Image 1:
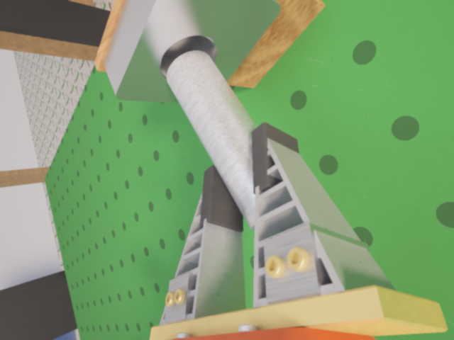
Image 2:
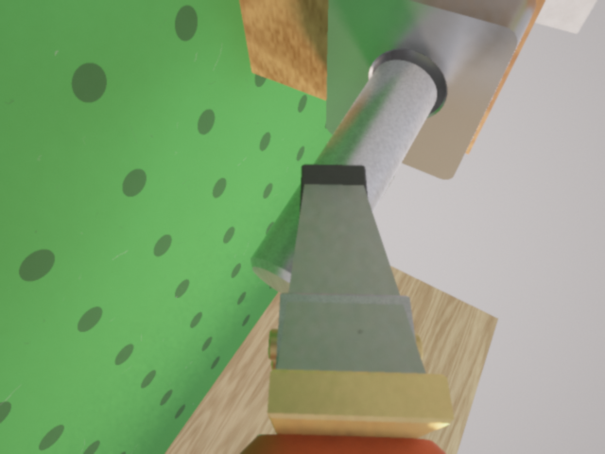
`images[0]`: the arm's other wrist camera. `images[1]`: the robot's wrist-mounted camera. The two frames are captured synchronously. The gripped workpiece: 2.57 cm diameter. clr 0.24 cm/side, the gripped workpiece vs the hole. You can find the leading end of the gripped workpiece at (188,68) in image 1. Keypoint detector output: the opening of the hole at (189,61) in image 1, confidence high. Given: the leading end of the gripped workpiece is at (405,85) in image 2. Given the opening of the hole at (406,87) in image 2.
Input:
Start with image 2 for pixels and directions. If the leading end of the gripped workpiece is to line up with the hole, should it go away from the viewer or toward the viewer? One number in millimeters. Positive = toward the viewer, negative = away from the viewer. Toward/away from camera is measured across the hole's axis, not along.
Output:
-3
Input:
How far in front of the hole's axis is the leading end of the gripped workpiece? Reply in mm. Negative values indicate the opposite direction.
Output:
3
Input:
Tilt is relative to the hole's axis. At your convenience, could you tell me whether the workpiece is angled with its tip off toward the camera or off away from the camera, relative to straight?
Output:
Toward
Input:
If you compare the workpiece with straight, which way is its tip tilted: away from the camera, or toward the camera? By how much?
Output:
Toward the camera, 5 degrees
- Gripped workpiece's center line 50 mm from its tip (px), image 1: (233,142)
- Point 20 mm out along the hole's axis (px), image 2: (384,119)
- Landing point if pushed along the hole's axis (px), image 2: (408,81)
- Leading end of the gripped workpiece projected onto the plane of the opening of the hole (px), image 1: (186,65)
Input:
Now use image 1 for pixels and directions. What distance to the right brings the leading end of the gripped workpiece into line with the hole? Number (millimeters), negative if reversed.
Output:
2
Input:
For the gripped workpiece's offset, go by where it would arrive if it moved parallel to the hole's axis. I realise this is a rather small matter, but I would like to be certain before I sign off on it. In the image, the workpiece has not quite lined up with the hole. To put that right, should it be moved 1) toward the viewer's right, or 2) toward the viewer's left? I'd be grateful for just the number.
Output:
1
